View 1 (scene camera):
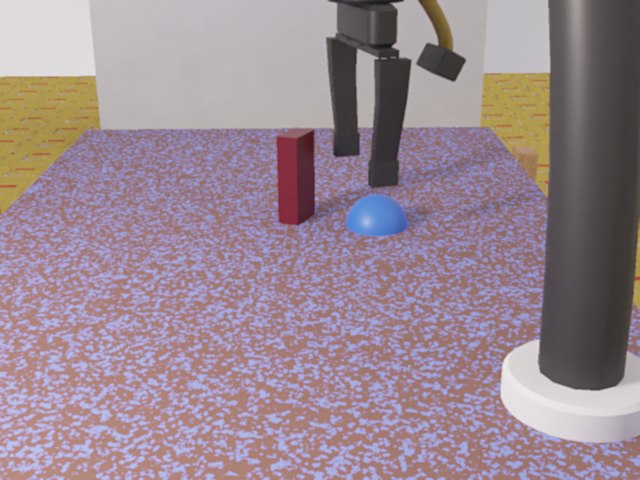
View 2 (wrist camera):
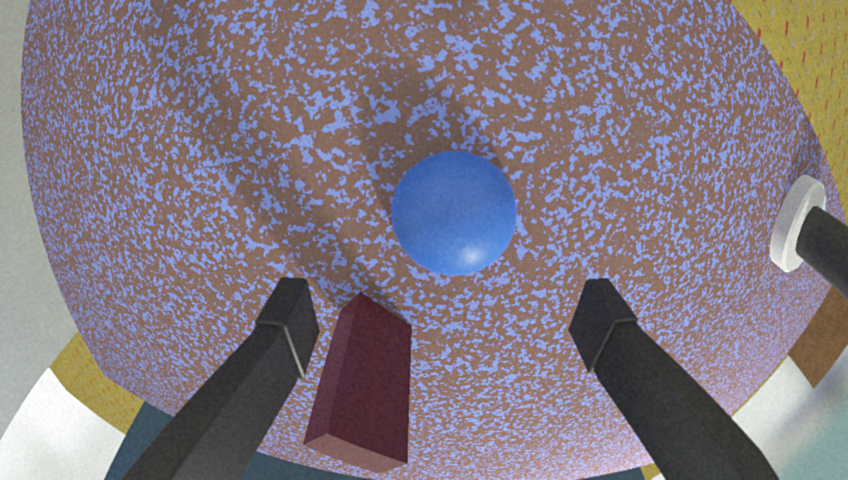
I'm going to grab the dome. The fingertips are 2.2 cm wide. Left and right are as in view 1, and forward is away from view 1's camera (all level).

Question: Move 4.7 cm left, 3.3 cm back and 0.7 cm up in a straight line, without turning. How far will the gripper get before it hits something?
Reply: About 2.4 cm
